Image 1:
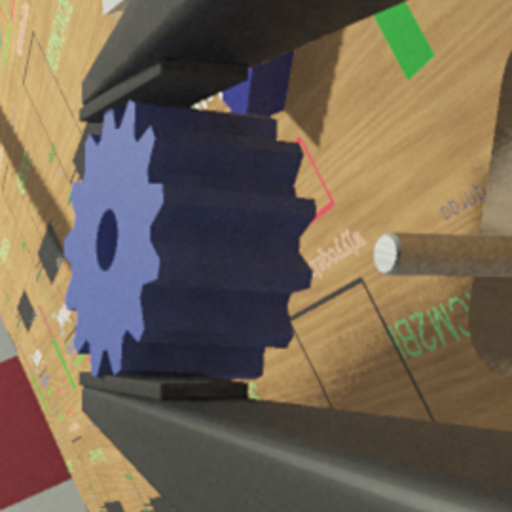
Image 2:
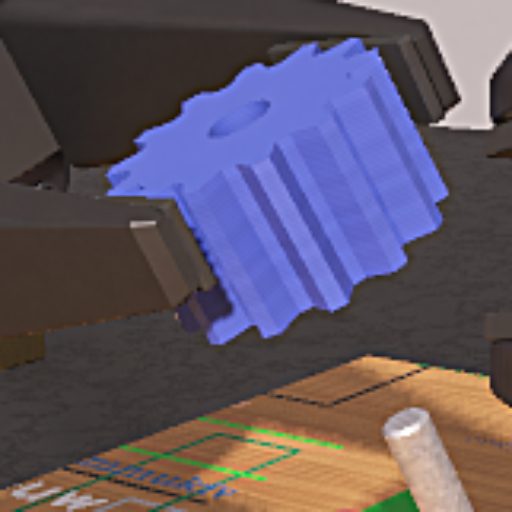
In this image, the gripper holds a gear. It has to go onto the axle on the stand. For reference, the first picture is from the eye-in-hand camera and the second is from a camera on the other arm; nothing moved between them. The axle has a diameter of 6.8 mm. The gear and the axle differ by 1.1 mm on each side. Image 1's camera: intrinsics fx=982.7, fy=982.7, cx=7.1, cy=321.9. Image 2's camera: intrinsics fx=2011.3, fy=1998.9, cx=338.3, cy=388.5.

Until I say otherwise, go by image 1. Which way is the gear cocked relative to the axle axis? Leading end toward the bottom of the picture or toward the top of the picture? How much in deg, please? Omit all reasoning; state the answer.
Down, 3 degrees
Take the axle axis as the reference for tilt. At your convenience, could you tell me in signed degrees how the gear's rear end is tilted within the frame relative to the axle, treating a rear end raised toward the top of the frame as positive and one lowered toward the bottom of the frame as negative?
+3°
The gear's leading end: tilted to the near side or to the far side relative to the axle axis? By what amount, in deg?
Far side, 1 degree
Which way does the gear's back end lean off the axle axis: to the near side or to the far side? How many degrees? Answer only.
Near side, 1 degree
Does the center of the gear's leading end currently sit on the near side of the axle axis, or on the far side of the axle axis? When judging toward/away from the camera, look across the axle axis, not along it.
Near side
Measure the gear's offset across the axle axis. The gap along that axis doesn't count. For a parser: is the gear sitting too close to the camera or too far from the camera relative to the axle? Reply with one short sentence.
It is too close to the camera.
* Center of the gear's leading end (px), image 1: [243, 250]
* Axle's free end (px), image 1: [384, 253]
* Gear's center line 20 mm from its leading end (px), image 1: [115, 240]
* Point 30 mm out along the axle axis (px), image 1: [207, 250]
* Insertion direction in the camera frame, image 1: [0.97, 0.00, 0.24]
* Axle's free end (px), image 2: [403, 419]
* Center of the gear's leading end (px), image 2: [313, 256]
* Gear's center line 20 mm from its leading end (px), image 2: [243, 127]
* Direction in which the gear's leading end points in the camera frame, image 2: [0.44, 0.79, 0.42]
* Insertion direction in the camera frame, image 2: [0.40, 0.82, 0.41]
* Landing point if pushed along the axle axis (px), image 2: [389, 416]
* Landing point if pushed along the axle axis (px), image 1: [397, 253]
